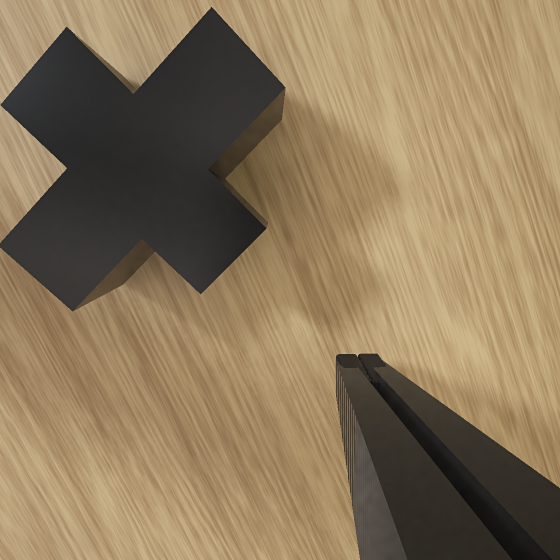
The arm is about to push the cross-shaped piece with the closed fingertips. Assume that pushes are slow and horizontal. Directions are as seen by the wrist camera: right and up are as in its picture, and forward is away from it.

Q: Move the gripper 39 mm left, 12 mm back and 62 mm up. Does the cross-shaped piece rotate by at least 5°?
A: Yes.
